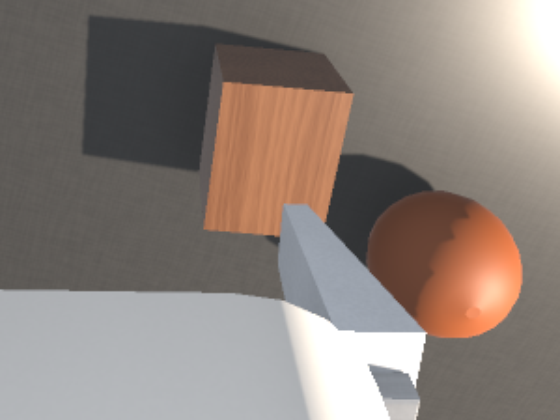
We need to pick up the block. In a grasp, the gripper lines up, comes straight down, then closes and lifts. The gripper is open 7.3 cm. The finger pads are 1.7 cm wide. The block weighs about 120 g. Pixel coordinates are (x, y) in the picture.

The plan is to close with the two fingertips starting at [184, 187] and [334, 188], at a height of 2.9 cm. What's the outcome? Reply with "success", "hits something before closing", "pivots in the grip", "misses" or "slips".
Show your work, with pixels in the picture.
Way in: clear.
The fingers overlap it by 2.3 cm from their tips.
Width at the pads: 5.5 cm
Once gripped, the pads press on it head-on.
Weight: about 120 g
Center of mass: [266, 137], 2.6 cm horizontally from the middle of where it's gripped
The pads can hold that.
Answer: success
